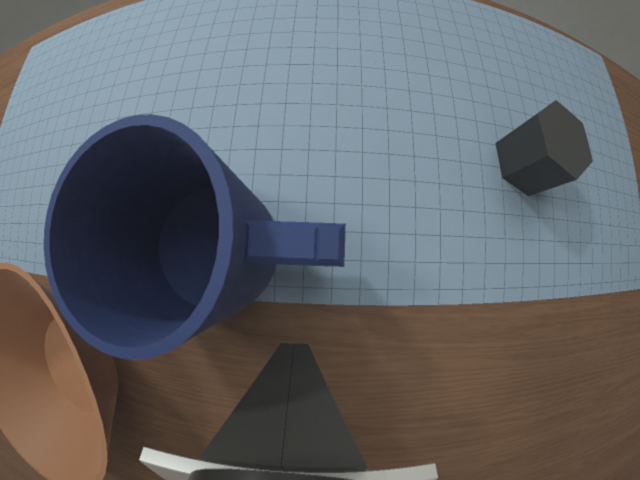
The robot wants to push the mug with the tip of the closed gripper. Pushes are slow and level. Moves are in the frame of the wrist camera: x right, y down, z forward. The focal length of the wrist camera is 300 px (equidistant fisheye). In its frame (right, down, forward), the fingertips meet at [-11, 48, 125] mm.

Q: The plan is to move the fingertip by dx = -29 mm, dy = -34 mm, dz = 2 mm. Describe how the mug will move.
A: It slides along with almost no turn.

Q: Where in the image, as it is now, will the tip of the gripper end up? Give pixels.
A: [230, 271]
